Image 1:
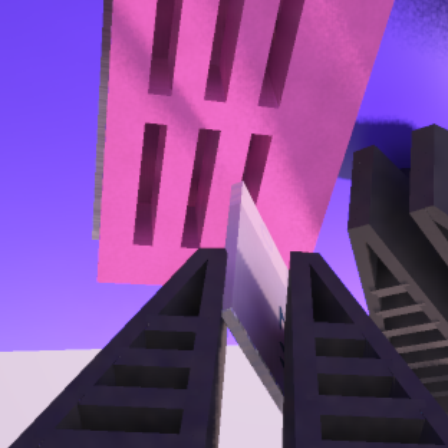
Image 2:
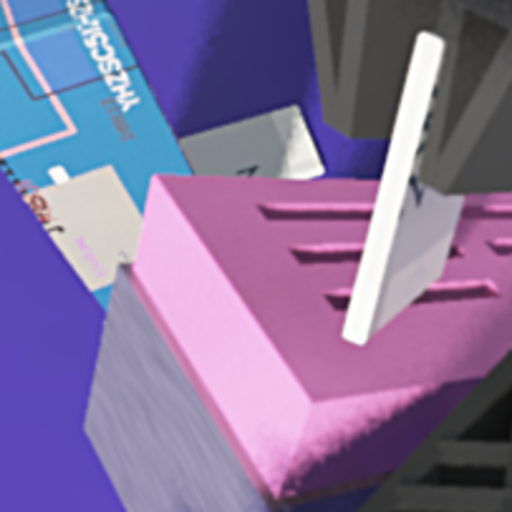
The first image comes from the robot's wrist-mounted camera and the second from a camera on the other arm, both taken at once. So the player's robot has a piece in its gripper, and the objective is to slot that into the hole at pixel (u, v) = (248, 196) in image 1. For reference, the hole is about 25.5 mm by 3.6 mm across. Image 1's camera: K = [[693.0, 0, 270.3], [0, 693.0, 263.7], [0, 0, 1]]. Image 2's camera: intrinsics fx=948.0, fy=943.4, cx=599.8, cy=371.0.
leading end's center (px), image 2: (397, 304)
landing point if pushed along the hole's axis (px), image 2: (391, 318)
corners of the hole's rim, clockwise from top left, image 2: (320, 291), (489, 280), (504, 296), (335, 311)

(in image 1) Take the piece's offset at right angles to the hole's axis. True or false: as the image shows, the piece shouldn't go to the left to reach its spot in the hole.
False

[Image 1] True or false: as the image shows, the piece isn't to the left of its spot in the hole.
True

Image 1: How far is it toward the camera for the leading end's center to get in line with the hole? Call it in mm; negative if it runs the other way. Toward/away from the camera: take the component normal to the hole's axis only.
7.4

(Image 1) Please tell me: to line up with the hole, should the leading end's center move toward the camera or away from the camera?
toward
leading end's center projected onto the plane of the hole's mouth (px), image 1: (262, 226)
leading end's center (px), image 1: (264, 234)

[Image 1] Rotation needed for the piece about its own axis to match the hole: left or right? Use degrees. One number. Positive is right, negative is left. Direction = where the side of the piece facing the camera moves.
33.8

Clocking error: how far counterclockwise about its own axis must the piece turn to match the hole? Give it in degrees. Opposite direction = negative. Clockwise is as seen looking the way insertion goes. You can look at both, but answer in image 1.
-33.8
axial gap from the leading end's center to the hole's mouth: 2.2 mm
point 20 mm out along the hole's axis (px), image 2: (477, 156)
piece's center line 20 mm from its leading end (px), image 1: (261, 309)
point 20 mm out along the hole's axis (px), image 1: (263, 273)

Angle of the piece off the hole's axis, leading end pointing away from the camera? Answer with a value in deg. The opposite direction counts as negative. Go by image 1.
4.4

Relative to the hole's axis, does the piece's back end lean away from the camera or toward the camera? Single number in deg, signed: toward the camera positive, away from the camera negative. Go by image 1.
4.4
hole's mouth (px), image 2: (418, 294)

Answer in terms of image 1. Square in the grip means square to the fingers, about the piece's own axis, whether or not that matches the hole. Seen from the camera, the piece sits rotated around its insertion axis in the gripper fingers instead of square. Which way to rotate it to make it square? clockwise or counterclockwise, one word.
clockwise

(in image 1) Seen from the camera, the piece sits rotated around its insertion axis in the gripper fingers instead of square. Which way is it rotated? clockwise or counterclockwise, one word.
counterclockwise
